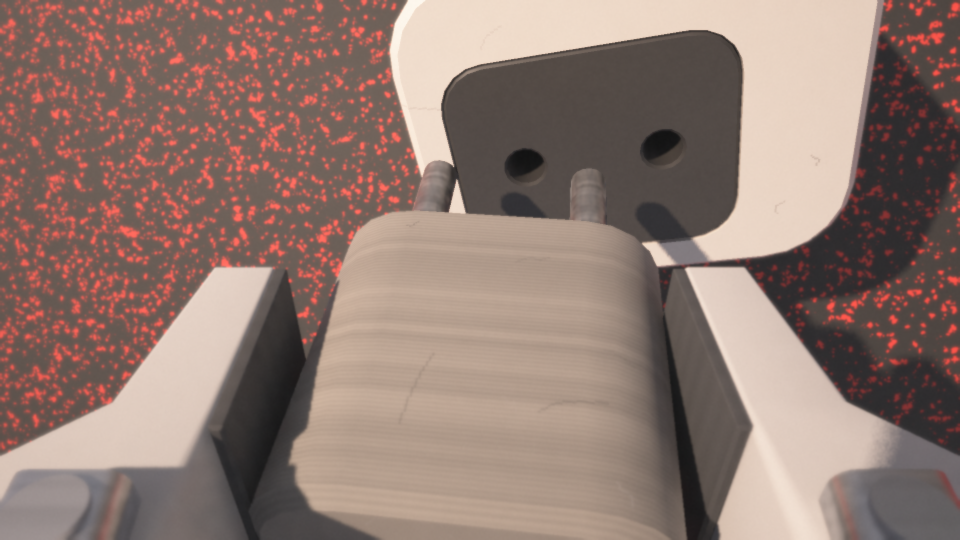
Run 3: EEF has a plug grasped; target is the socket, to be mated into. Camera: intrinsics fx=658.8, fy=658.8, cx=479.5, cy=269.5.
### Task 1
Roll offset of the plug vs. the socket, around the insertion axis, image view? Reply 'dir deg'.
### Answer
cw 11

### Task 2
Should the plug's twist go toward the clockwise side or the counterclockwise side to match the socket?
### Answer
counterclockwise

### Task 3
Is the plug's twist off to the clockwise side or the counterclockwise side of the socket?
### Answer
clockwise

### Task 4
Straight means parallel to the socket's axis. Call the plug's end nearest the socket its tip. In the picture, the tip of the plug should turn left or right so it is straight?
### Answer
left

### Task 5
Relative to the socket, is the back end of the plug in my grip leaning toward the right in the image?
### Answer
No

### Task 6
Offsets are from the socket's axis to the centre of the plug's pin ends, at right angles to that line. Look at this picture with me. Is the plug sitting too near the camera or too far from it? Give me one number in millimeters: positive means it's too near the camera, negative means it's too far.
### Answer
+2.5 mm

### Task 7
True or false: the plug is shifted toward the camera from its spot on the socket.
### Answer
True

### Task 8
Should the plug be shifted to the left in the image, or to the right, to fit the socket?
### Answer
It should be shifted to the right.

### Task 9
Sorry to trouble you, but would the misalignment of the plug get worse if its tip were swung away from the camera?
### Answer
No

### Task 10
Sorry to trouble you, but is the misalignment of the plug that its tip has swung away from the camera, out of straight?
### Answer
No
